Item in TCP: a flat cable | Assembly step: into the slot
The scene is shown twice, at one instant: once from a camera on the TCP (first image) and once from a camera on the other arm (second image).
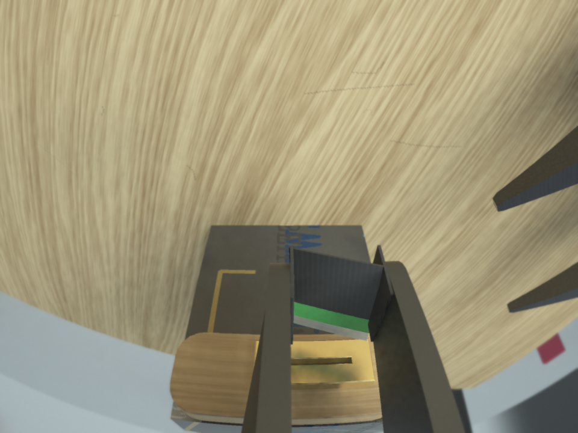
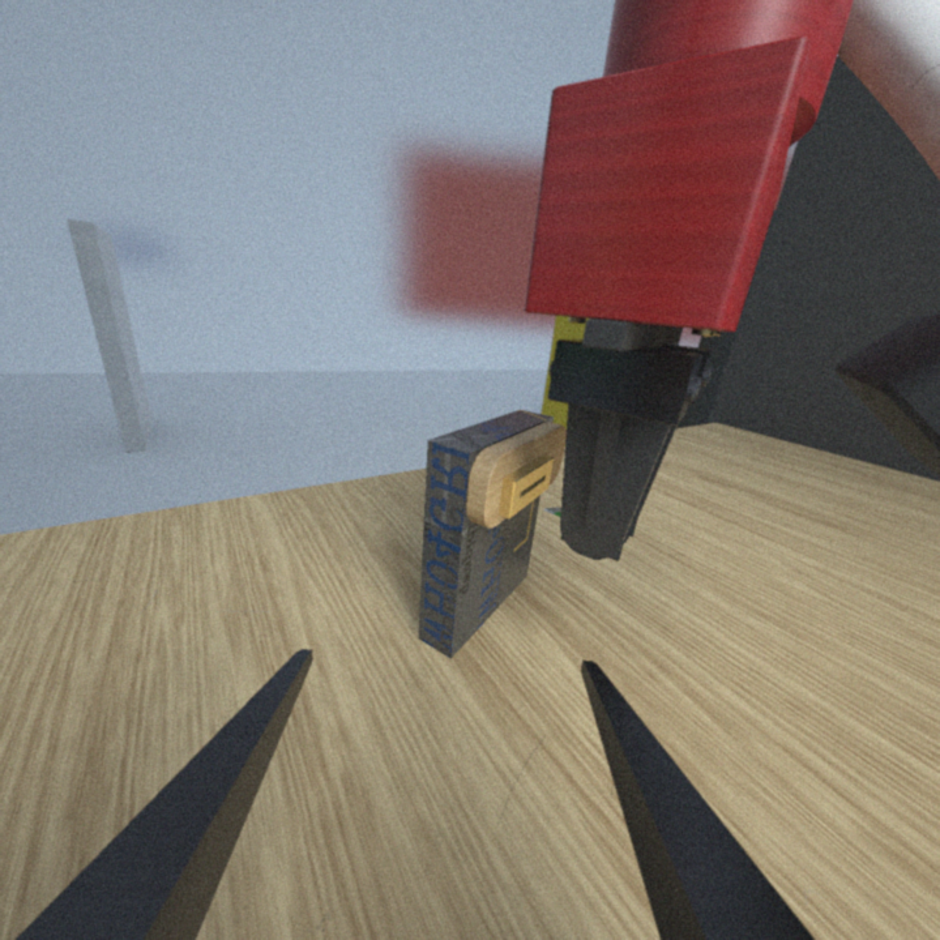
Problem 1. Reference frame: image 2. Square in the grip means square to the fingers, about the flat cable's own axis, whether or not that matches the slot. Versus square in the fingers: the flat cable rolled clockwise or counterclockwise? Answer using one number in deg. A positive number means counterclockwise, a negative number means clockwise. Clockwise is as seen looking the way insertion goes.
-21.0
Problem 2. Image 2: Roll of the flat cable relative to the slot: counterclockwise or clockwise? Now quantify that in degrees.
clockwise, 20.9°
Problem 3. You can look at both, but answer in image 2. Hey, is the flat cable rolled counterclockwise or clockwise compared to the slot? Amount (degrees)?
clockwise, 20.9°
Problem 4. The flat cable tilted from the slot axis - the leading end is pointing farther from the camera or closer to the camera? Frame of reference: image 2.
closer
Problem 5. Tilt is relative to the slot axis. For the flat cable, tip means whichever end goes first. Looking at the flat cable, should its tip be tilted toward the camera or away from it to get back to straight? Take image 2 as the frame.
away
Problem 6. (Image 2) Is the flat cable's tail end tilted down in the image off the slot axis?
yes
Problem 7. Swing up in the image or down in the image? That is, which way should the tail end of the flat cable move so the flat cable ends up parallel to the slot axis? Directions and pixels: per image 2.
up
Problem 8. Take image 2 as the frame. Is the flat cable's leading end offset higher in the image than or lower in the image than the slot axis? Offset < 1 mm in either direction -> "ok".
lower
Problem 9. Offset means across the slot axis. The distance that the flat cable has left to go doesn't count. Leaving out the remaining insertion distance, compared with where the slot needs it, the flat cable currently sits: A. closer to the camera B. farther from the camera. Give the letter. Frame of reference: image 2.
A
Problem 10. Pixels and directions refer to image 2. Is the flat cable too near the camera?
Yes
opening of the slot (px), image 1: (314, 361)
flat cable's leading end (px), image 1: (329, 331)
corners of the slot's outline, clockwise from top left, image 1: (275, 358), (351, 356), (352, 362), (275, 364)
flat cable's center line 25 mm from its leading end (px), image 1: (334, 271)
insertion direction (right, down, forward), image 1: [0.00, 0.77, 0.64]
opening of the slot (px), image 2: (533, 485)
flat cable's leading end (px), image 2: (551, 508)
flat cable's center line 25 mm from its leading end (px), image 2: (614, 534)
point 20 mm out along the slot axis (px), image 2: (580, 501)
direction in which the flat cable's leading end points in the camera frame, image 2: [-0.84, -0.34, 0.41]
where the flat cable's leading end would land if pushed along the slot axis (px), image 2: (527, 500)
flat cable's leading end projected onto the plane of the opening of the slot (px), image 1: (326, 347)
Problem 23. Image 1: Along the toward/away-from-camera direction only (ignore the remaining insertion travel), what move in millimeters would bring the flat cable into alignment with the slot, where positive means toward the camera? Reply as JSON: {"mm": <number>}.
{"mm": 6}
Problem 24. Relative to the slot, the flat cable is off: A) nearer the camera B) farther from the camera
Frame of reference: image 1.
B
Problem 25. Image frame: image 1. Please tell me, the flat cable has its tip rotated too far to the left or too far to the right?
Too far to the right.
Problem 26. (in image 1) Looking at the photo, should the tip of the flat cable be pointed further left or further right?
It should be pointed further left.
